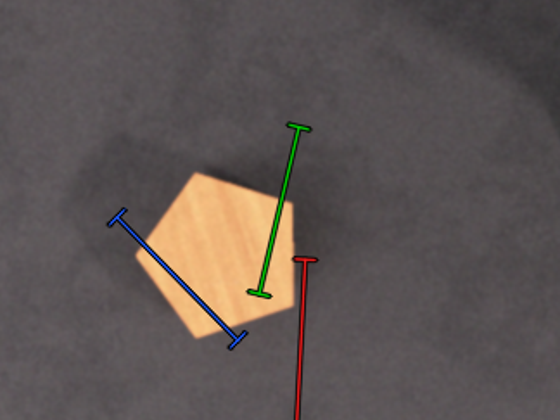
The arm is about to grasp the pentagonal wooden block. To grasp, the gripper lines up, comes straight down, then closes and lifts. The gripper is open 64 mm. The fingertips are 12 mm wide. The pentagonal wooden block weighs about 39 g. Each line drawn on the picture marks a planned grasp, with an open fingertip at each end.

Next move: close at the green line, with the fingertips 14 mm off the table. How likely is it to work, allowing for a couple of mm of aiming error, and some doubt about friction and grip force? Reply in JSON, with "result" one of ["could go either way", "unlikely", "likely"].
{"result": "unlikely"}
